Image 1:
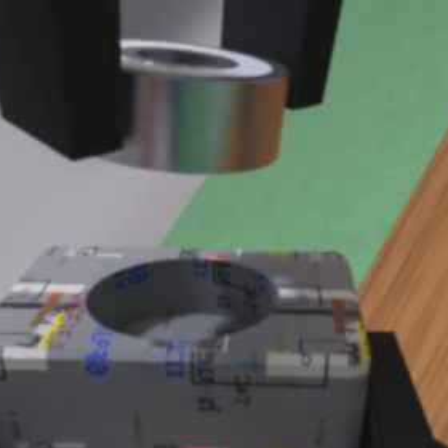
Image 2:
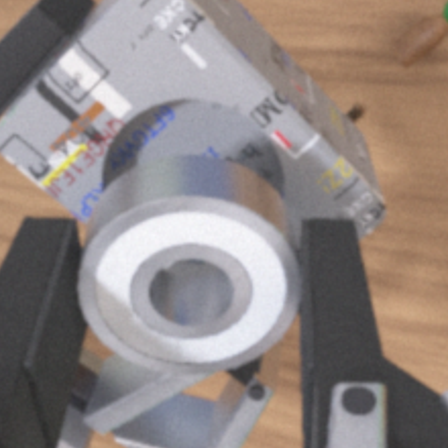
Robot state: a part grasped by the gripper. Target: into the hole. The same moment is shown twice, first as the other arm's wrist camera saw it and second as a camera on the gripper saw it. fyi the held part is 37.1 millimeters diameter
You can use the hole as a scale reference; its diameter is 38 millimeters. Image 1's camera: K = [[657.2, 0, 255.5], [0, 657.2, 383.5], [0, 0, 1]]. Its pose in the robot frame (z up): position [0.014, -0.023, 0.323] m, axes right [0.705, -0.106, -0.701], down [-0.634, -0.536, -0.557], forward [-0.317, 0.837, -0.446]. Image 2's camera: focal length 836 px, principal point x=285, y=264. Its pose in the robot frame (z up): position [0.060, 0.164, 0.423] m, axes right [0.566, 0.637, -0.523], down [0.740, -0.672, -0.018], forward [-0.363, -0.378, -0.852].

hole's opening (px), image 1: x=183, y=294
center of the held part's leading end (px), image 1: x=175, y=141
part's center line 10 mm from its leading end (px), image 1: x=177, y=80
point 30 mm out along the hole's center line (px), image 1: x=175, y=135
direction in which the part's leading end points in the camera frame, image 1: [-0.11, 0.82, 0.56]
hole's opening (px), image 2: x=193, y=186
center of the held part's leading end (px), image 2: x=191, y=246
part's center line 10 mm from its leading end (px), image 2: x=191, y=280
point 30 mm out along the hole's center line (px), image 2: x=183, y=259
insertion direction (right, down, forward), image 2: [-0.03, -0.51, 0.86]
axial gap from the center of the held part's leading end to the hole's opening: 29 mm
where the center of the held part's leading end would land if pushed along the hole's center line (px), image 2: x=200, y=178
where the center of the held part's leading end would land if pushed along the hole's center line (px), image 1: x=183, y=289
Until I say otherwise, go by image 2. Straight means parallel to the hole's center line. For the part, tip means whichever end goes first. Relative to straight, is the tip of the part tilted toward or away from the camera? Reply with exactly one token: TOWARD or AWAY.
TOWARD
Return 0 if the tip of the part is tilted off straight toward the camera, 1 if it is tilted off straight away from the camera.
0
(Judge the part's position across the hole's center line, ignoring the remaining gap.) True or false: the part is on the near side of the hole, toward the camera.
True
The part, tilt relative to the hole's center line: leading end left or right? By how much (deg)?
left, 3.9°
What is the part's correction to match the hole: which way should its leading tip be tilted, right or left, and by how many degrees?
Right, 3.9 degrees
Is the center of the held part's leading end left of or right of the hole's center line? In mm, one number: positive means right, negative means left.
1
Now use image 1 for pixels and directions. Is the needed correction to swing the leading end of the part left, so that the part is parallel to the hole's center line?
no
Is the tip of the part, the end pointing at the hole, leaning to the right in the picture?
No
